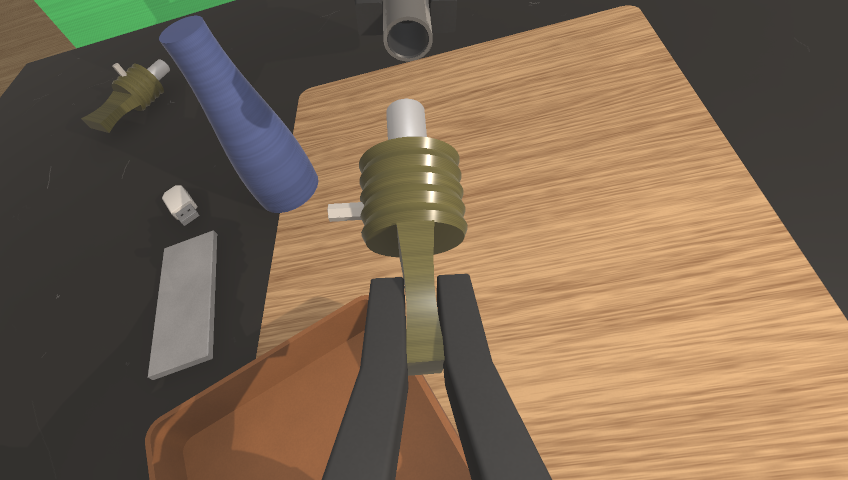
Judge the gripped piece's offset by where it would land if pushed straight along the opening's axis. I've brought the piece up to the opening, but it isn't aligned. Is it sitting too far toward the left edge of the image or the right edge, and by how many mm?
The left edge, 2.4 mm
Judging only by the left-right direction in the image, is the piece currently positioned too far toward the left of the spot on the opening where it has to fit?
Yes
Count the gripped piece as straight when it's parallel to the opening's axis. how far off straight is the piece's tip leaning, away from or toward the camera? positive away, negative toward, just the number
-13.9°
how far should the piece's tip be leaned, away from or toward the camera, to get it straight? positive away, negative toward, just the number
+13.9°
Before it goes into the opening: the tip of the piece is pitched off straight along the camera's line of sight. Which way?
Toward the lens
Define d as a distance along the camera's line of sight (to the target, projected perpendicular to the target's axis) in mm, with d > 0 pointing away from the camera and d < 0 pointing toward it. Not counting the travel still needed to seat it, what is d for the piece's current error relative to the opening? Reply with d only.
11.1
